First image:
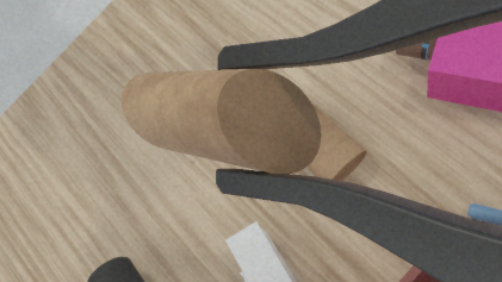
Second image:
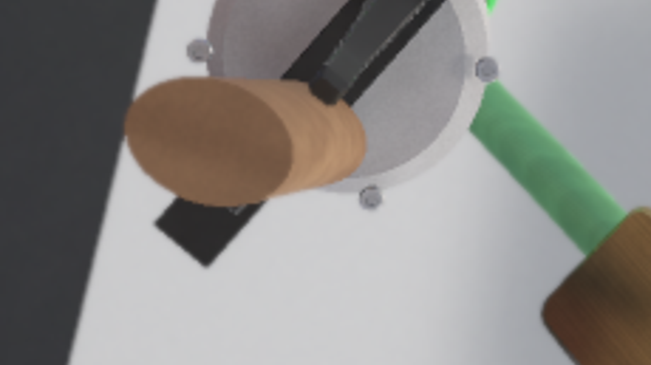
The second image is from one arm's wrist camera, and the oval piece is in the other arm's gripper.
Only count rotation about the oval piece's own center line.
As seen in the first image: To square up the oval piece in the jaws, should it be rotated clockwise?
No
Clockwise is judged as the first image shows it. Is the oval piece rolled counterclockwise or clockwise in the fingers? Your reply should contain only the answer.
Clockwise
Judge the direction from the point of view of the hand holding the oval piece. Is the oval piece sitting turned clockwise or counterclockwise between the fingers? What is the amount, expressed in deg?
27.0° clockwise
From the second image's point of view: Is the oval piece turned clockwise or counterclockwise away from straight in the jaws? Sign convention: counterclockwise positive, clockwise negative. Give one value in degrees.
27.0
